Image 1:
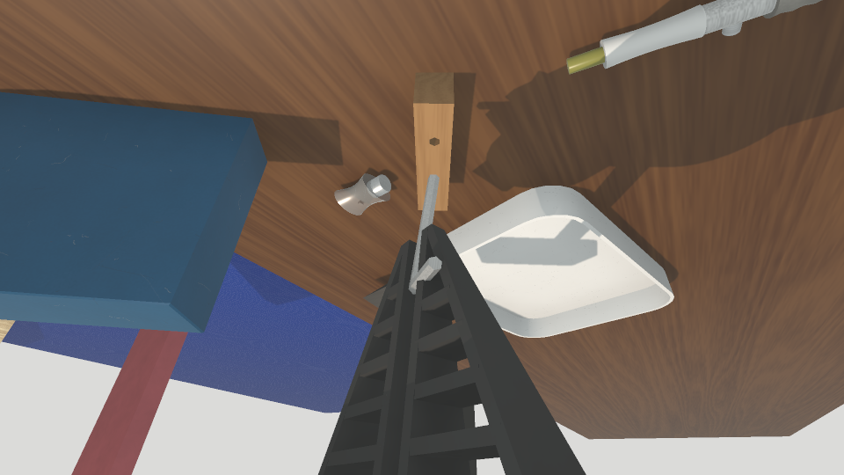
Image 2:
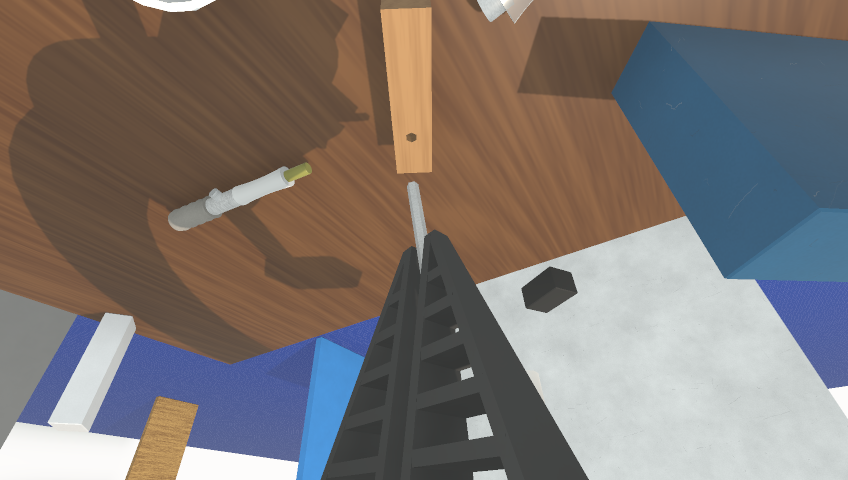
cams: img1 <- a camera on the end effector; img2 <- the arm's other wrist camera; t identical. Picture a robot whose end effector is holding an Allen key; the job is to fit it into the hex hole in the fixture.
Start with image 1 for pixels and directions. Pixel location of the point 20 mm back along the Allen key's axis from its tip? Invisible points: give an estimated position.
(427, 218)
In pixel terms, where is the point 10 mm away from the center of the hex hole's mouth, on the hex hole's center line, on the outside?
(434, 158)
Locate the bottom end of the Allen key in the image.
(433, 177)
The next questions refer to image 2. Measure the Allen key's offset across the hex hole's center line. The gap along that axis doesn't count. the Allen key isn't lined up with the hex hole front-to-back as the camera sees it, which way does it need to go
forward, toward the camera
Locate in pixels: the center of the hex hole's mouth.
(411, 137)
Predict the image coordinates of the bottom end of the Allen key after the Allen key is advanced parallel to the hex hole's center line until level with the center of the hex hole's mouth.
(411, 144)
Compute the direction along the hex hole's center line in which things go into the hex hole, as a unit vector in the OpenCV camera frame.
[-0.04, -0.79, 0.61]
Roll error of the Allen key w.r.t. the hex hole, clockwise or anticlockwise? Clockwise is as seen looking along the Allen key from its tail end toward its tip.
Clockwise
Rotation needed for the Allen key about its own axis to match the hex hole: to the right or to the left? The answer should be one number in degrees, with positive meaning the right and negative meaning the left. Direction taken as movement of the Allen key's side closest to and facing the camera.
-20.9
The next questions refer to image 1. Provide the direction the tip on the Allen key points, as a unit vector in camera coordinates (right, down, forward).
[0.14, -0.82, 0.56]
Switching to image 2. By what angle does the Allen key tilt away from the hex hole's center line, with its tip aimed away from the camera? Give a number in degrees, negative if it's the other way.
-0.7
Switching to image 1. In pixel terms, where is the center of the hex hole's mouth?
(434, 141)
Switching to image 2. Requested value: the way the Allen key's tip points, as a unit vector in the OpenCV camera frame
[-0.14, -0.79, 0.59]
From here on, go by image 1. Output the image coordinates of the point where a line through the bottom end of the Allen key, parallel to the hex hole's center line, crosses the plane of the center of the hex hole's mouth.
(434, 135)
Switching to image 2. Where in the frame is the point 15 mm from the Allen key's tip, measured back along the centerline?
(417, 214)
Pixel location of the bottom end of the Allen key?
(412, 185)
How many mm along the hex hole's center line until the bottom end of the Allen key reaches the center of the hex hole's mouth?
24.2 mm
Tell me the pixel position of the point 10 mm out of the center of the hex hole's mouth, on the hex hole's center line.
(411, 153)
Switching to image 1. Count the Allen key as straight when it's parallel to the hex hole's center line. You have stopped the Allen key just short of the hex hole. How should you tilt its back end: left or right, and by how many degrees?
Right, 5.8°
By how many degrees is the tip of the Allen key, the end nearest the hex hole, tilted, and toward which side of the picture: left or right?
5.8° to the right
